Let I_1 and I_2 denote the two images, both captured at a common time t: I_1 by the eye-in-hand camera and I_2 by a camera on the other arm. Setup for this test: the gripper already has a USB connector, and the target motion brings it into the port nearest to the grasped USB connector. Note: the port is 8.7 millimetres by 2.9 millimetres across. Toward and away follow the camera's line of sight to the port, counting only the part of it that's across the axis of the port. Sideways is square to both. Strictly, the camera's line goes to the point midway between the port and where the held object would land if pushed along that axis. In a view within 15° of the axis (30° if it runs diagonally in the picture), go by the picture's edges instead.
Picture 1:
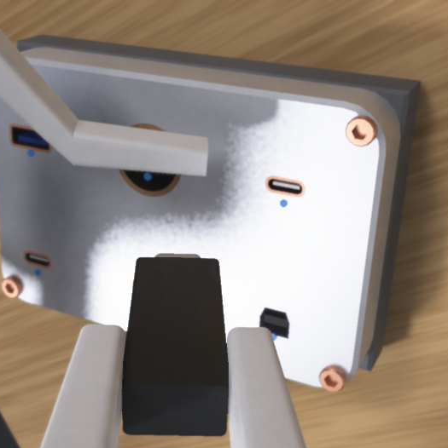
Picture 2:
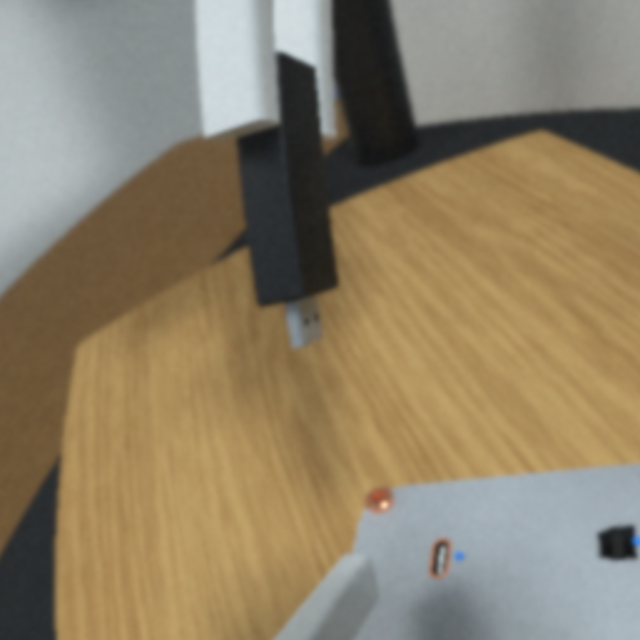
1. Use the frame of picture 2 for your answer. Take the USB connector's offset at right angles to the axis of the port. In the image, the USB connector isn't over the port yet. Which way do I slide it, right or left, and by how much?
Right, 4.2 mm
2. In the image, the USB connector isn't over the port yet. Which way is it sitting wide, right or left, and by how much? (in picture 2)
Left, 4.2 mm
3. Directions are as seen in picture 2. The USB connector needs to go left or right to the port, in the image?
Right
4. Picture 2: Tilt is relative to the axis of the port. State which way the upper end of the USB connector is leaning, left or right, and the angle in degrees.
Right, 14 degrees
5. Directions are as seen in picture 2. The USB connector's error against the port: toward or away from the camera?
Away
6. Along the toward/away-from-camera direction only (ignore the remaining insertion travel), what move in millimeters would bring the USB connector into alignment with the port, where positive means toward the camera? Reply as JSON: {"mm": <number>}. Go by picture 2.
{"mm": 3.3}
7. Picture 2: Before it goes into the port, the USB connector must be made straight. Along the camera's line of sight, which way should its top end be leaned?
Toward the camera
